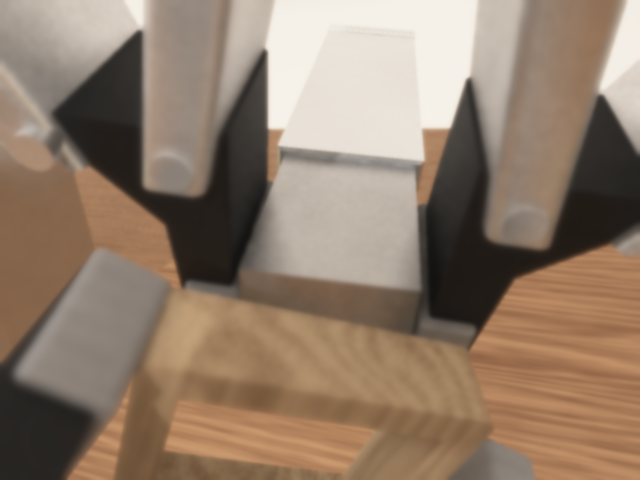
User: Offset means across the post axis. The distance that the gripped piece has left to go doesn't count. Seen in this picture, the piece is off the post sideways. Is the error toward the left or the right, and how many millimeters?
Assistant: Toward the left, 3.9 mm
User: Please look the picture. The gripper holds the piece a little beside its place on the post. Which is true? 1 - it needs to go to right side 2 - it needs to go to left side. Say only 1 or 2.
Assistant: 1
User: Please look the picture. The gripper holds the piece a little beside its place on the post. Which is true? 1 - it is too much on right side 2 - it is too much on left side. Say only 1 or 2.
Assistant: 2
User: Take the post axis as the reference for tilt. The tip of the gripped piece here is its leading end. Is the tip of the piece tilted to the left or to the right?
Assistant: The tip is tilted to the left.
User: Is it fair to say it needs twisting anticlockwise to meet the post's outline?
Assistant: Yes
